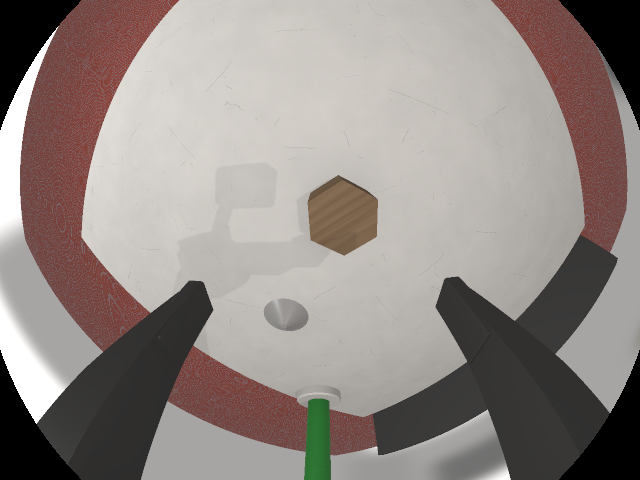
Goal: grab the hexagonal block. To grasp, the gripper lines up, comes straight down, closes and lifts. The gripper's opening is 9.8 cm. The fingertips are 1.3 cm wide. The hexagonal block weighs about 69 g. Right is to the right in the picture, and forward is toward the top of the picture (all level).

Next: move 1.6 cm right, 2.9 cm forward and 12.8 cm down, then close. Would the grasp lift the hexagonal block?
No

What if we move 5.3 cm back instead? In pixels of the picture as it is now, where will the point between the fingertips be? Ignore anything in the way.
(323, 372)

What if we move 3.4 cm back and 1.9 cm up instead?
(323, 386)
